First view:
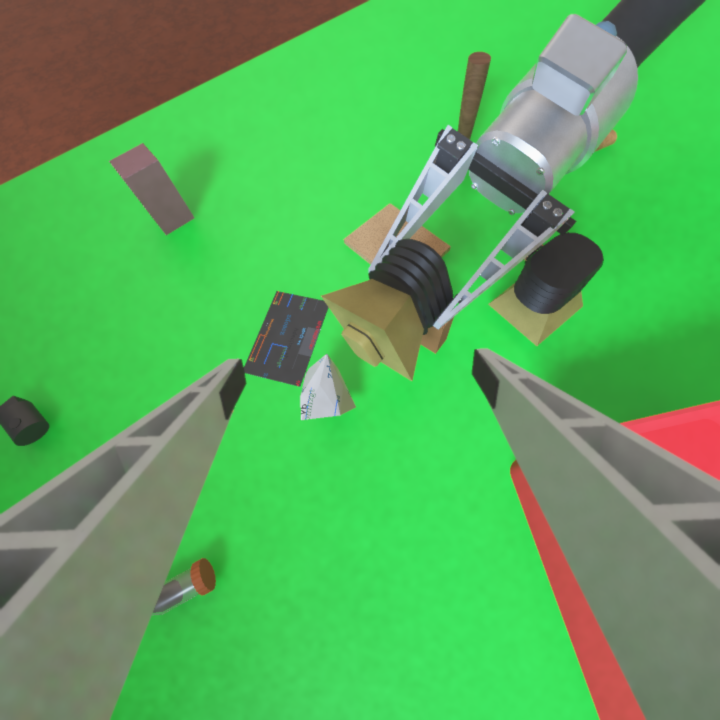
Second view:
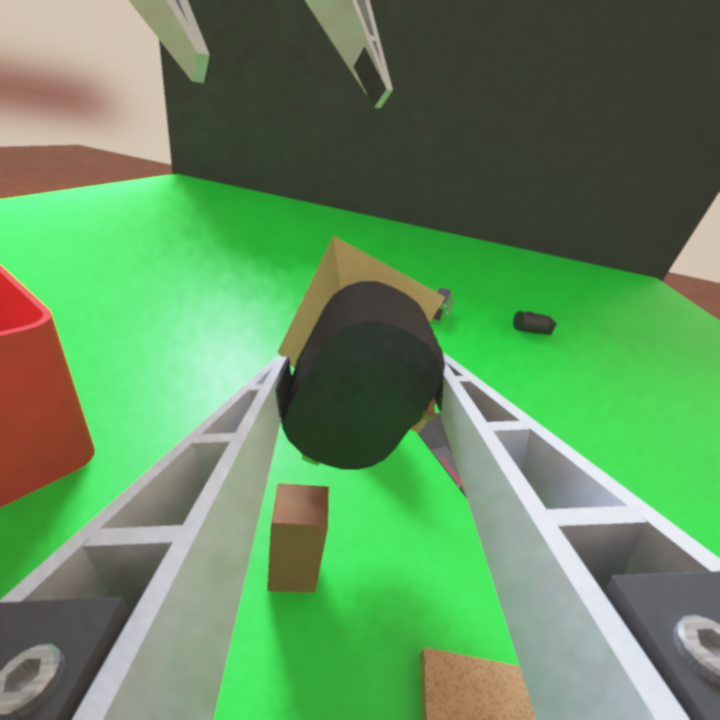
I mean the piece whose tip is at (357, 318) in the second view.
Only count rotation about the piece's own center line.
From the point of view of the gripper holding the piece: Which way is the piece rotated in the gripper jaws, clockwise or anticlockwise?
Clockwise
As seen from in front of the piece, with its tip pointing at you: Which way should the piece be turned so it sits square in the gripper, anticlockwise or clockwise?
Clockwise
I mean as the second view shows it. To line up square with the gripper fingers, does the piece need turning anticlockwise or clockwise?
Anticlockwise
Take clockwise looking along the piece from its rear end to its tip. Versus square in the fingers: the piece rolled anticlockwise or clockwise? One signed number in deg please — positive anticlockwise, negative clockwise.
-30
